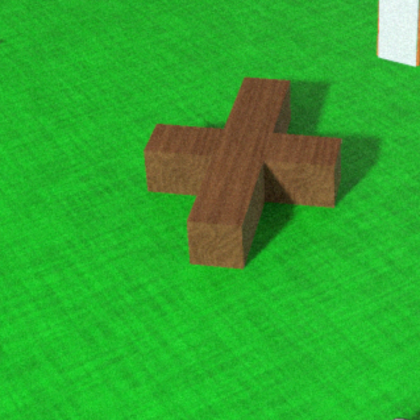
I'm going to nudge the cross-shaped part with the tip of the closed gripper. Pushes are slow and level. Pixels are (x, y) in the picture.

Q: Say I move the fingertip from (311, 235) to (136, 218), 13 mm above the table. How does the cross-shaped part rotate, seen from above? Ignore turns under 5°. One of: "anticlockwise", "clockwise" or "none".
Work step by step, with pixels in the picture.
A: In the picture, it goes mostly left.
The center of mass is at (244, 165).
The push's line passes below the center of mass.
Pushing left, below the center of mass, turns it clockwise.
Answer: clockwise
